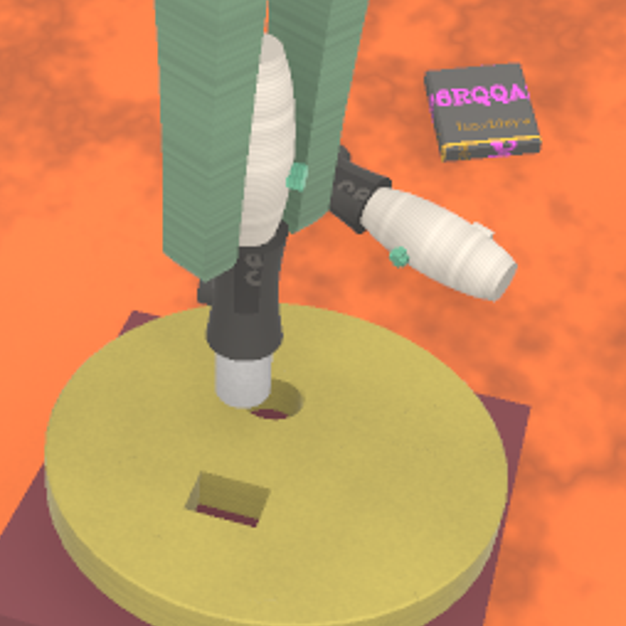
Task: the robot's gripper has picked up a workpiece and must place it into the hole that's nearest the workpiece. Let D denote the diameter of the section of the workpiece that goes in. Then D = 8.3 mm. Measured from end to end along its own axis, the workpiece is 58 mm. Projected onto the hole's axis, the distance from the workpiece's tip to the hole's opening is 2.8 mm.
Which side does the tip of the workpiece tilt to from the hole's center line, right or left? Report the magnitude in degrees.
Right, 3°
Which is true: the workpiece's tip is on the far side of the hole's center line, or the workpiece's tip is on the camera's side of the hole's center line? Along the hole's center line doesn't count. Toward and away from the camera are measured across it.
Camera's side
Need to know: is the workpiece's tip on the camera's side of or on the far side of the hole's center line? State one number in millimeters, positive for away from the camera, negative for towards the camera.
-2
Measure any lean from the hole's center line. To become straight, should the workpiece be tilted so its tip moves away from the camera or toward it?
It should be tilted so its tip moves toward the camera.
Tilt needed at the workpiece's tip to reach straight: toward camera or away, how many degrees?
Toward, 3°
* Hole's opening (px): (271, 397)
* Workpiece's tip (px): (242, 389)
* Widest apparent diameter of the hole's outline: 62 px
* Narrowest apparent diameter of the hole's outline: 41 px
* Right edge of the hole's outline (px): (302, 400)
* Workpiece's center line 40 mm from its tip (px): (248, 168)
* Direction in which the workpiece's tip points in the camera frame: [-0.02, 0.69, 0.72]
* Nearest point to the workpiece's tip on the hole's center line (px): (273, 383)
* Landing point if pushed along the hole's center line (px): (241, 403)
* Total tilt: 4°
